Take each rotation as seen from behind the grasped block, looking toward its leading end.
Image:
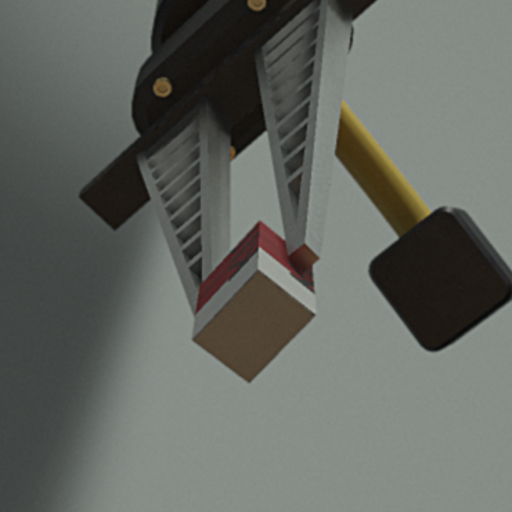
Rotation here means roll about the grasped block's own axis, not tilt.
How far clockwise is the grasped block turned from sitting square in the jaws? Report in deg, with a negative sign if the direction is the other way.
7
